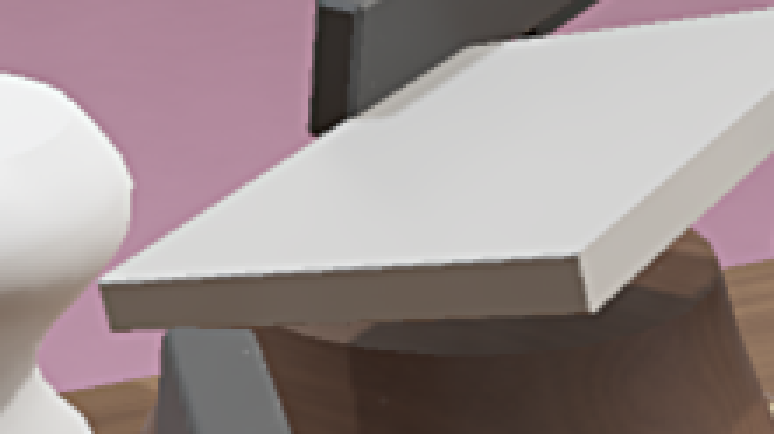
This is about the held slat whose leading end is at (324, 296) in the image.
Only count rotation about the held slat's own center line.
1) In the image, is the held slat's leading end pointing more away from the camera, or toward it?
Toward
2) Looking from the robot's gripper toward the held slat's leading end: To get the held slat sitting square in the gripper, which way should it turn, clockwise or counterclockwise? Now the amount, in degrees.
Counterclockwise, 19°
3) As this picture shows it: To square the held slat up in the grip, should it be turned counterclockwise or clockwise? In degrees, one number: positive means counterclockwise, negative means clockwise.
-19
